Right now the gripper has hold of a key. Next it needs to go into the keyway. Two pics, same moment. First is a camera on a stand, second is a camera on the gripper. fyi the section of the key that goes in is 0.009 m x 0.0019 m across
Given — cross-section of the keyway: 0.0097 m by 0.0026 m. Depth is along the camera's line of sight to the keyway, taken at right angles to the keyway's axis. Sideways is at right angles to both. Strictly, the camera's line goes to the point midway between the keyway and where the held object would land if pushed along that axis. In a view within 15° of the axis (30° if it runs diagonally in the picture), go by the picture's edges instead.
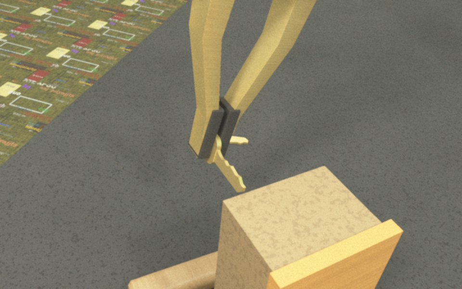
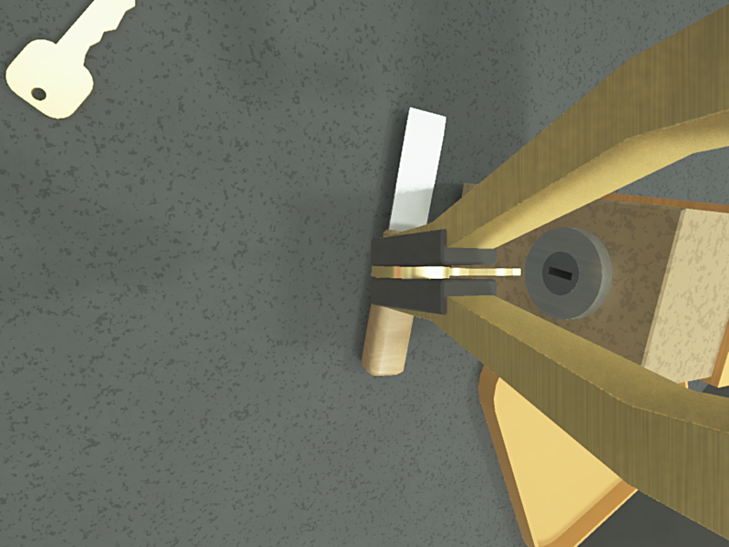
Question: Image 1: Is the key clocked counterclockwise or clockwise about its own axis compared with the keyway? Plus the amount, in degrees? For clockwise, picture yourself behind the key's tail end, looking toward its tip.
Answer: counterclockwise, 12°
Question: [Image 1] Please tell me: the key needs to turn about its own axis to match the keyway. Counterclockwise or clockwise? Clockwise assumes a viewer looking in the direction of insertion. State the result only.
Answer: clockwise
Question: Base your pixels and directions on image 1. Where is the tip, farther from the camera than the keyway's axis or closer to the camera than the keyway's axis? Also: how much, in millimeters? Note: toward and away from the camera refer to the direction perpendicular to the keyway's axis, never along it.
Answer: closer, 1 mm
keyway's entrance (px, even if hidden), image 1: (263, 219)
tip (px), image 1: (243, 189)
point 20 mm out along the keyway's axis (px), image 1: (243, 193)
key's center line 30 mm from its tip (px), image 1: (217, 155)
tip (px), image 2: (516, 271)
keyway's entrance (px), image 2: (559, 273)
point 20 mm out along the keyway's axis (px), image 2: (516, 273)
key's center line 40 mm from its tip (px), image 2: (410, 271)
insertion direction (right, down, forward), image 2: [0.89, 0.00, 0.45]
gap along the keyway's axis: 21 mm
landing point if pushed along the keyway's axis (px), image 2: (563, 271)
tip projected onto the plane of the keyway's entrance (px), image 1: (265, 217)
